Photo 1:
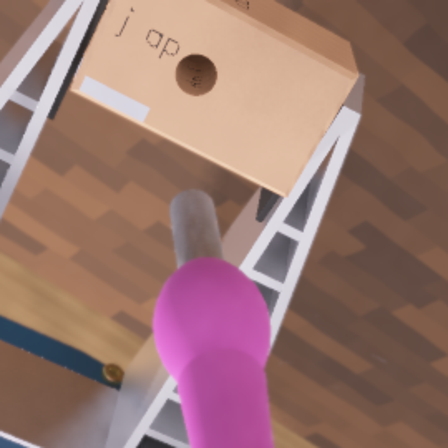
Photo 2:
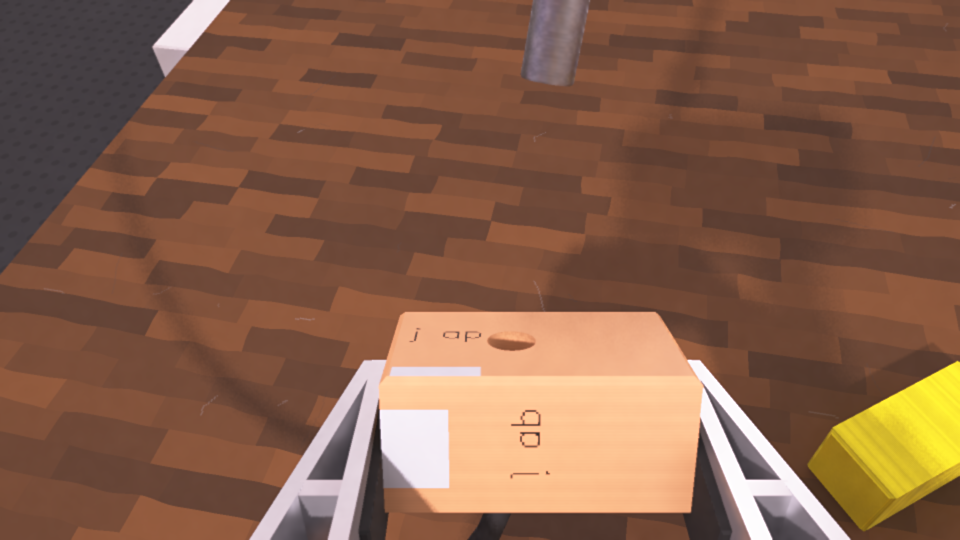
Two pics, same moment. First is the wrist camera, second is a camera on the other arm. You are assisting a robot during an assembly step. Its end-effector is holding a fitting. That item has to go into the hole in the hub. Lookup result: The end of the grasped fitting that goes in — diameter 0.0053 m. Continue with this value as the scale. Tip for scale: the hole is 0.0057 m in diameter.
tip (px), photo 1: (191, 208)
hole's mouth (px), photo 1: (196, 75)
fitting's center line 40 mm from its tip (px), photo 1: (229, 430)
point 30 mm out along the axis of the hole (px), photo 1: (190, 158)
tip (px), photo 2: (546, 81)
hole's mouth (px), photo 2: (511, 340)
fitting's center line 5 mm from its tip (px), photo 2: (556, 27)
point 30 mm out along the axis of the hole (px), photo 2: (514, 76)
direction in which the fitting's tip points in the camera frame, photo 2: [-0.16, 0.92, 0.35]
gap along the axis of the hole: 30 mm
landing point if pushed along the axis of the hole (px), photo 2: (539, 360)
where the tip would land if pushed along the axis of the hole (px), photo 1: (197, 120)

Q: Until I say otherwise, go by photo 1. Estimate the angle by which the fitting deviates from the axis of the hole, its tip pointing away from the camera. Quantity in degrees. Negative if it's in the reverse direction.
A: -7

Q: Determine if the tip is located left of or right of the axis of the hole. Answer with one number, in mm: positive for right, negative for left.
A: 1

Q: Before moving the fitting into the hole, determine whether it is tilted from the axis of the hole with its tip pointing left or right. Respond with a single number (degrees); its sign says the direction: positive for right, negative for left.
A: -7

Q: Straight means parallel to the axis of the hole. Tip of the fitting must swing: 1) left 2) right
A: 2

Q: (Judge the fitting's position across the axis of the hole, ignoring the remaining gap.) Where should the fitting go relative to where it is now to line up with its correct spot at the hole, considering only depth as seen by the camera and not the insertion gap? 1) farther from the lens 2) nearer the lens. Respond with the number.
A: 2

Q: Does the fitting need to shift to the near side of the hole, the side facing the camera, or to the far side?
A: near
